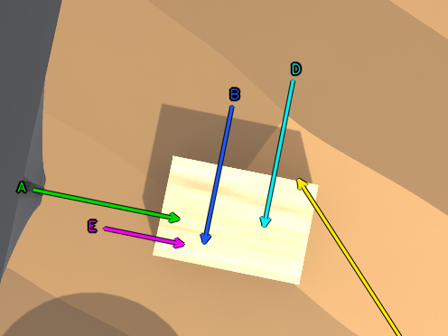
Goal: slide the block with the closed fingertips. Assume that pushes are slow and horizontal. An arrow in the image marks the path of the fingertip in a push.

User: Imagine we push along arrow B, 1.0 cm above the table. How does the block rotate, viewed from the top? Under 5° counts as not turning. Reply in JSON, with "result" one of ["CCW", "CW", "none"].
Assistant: {"result": "CCW"}
